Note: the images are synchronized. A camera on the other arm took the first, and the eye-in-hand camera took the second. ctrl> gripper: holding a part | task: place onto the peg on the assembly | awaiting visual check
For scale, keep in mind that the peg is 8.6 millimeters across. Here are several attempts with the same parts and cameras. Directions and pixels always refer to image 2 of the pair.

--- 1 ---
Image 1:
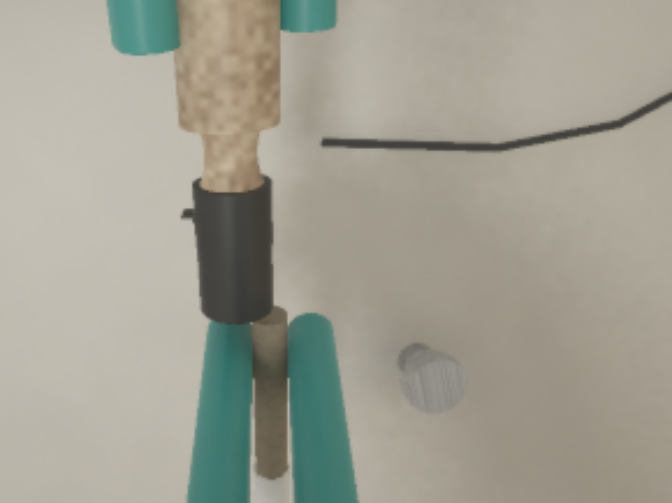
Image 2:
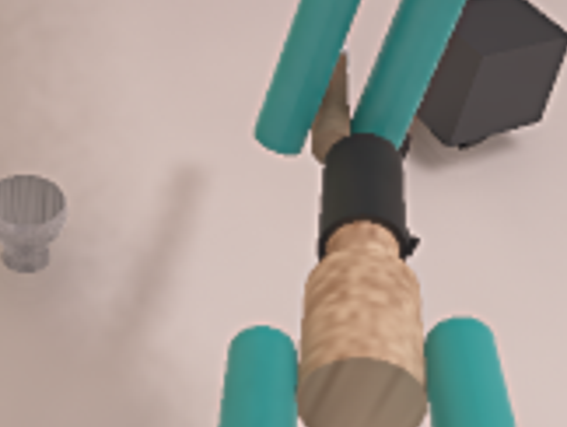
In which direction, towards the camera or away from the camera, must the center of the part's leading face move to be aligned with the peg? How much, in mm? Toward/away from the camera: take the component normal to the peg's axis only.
towards, 4.1 mm
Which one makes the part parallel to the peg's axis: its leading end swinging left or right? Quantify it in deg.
left, 2°
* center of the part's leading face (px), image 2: (362, 166)
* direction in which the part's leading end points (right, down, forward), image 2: [0.09, -0.63, 0.77]

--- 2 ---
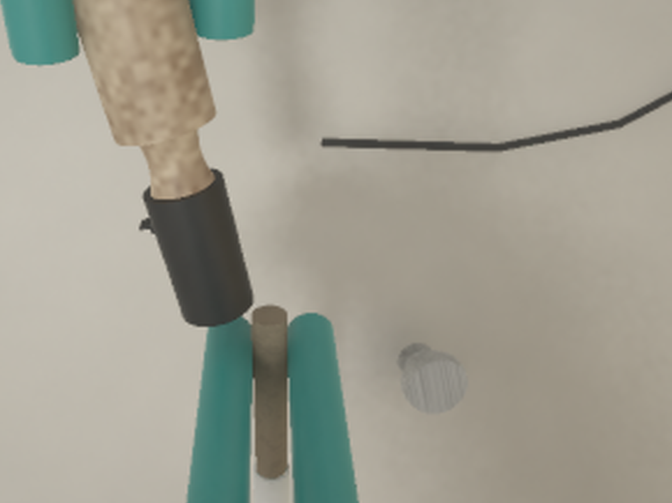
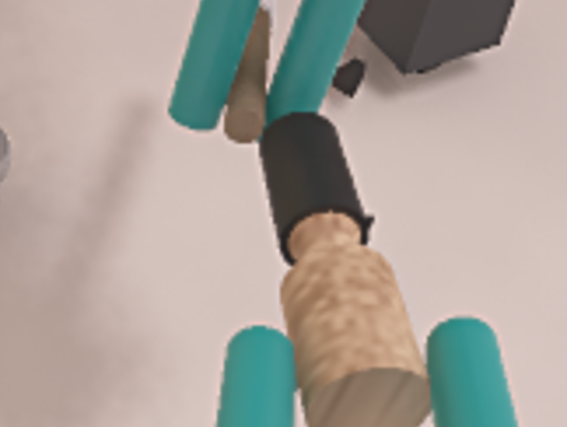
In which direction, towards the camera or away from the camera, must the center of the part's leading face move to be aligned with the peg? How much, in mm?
towards, 0.9 mm
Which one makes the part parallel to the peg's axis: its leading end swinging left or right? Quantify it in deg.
right, 10°
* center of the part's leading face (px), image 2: (298, 144)
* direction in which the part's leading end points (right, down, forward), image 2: [-0.13, -0.70, 0.70]

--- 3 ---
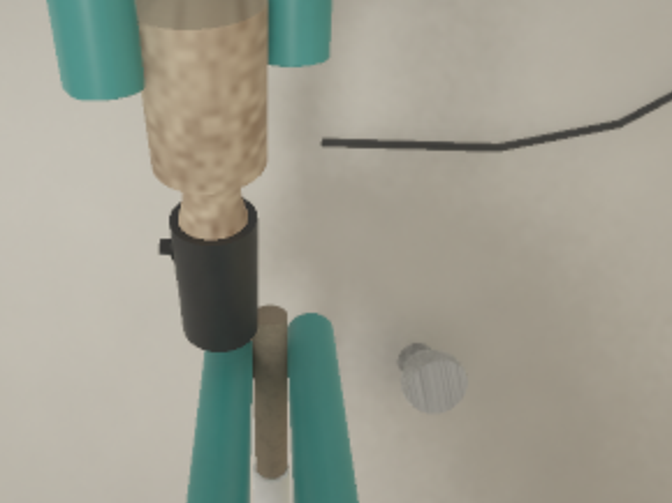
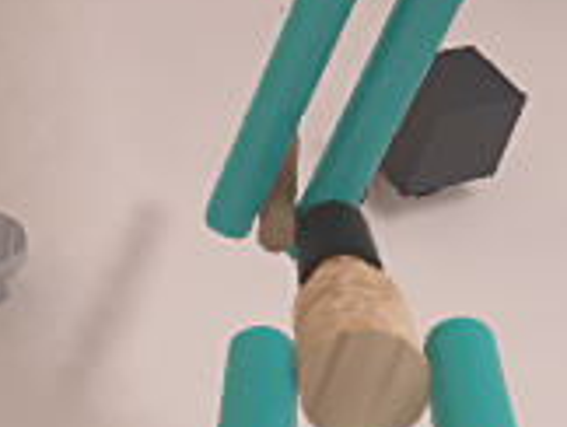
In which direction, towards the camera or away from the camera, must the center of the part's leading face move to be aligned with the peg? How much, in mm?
away, 1.9 mm
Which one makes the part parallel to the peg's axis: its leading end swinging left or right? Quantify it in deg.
right, 3°
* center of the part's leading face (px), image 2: (331, 236)
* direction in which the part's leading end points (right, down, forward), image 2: [0.00, -0.38, 0.92]

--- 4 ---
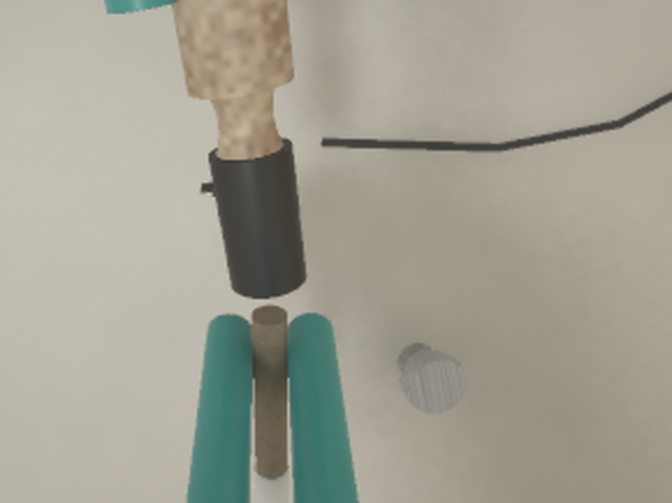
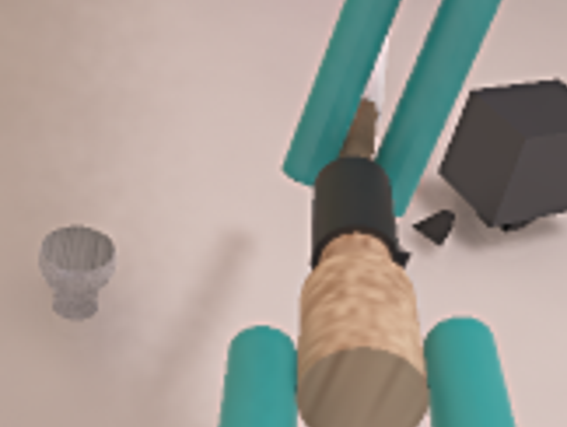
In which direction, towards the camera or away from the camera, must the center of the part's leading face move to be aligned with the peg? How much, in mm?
away, 1.2 mm
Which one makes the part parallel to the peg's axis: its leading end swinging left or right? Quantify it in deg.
right, 5°
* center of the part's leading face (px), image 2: (351, 190)
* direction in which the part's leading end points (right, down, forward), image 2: [0.06, -0.54, 0.84]

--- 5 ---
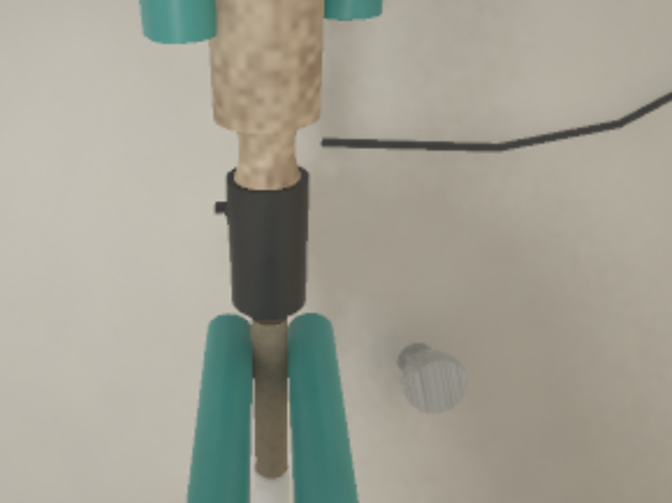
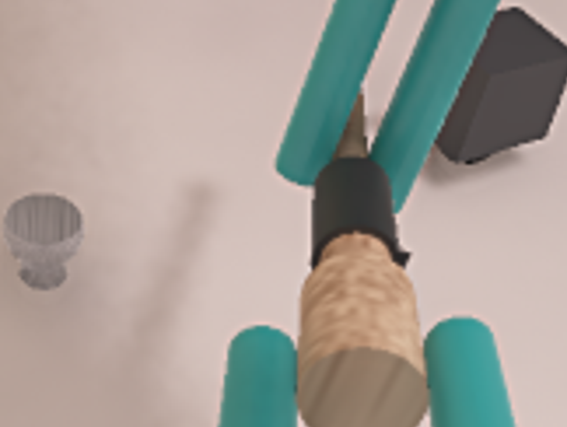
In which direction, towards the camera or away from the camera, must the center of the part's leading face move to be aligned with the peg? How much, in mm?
towards, 0.2 mm
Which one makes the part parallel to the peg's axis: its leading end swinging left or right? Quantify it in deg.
0°
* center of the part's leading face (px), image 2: (351, 190)
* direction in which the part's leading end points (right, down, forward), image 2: [0.06, -0.54, 0.84]

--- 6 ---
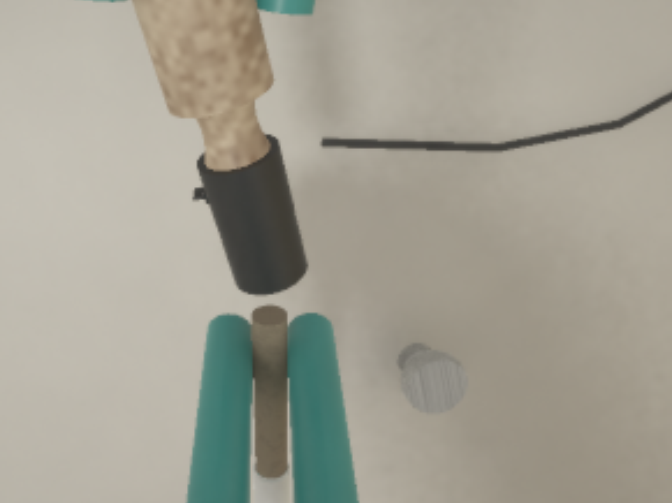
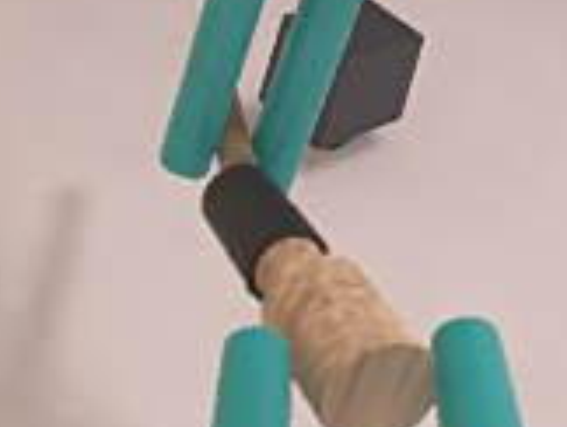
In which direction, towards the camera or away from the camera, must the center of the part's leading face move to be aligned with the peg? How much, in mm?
towards, 1.5 mm
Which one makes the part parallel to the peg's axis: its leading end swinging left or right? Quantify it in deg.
right, 13°
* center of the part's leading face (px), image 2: (238, 198)
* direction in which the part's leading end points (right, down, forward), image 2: [-0.33, -0.51, 0.79]
